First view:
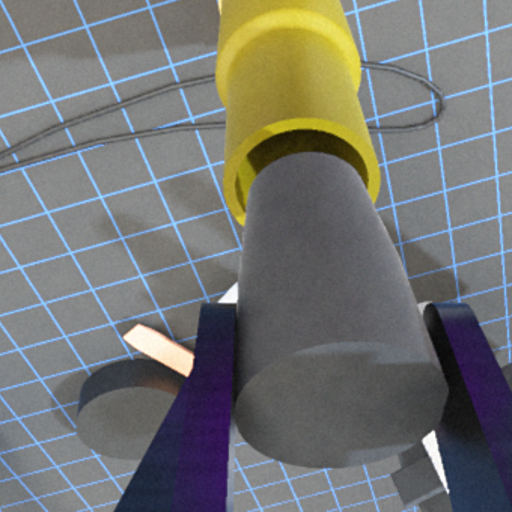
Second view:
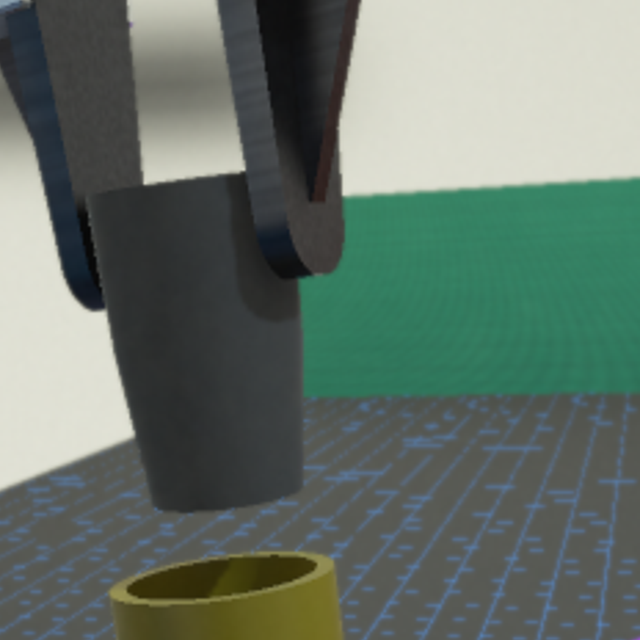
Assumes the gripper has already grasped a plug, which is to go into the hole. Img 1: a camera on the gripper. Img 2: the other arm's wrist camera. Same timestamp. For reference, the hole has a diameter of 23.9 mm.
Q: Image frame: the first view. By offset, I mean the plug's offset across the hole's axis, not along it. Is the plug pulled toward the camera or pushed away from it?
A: pulled
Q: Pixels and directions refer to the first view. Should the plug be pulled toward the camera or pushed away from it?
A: pushed
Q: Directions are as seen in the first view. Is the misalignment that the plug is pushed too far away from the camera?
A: No
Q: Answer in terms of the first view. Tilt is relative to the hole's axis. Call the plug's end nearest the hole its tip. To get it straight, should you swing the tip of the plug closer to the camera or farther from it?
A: farther
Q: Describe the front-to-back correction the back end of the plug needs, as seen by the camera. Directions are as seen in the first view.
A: Leaning toward the camera
